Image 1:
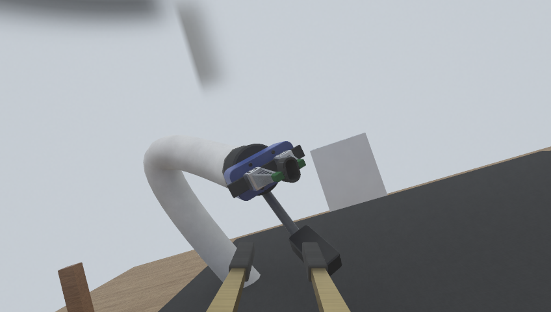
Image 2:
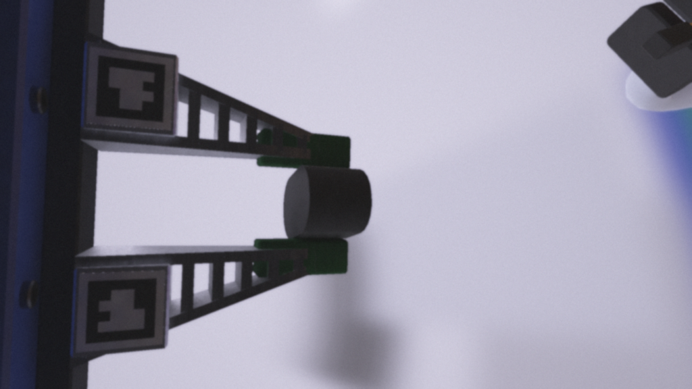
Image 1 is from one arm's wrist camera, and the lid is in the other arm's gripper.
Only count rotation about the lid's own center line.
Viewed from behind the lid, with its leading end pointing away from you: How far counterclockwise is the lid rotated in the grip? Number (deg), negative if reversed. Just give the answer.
13
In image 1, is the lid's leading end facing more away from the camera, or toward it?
toward
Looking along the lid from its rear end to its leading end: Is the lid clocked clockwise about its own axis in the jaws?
no
